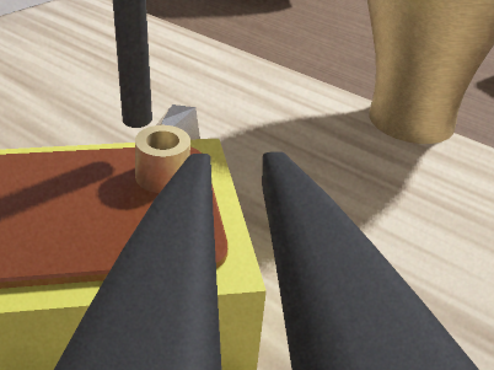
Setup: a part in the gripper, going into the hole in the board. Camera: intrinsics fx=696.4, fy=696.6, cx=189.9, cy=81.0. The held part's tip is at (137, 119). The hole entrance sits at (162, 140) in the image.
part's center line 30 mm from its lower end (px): (130, 17)
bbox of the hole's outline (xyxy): [146, 130, 179, 149]
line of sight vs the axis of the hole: 55.6°
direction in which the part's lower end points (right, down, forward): [0.02, 0.85, 0.53]
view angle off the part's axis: 55.1°
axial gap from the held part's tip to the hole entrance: 0.4 mm
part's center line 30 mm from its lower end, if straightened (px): (136, 15)
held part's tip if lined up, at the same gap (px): (162, 138)
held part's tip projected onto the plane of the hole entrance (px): (137, 120)
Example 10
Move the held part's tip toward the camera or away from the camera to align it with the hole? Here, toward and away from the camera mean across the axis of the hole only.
toward
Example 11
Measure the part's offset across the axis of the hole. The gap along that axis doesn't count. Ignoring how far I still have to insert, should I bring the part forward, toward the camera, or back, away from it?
I should bring it forward.
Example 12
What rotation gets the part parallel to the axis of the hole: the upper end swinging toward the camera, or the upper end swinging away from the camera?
away
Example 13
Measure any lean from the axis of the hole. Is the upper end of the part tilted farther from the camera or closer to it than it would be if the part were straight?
closer
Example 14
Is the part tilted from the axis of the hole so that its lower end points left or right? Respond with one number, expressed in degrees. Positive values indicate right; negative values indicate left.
2.9
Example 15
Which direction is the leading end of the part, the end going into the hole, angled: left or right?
right
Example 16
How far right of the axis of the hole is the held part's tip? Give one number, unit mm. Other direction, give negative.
-6.6
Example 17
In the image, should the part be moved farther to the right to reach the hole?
Yes
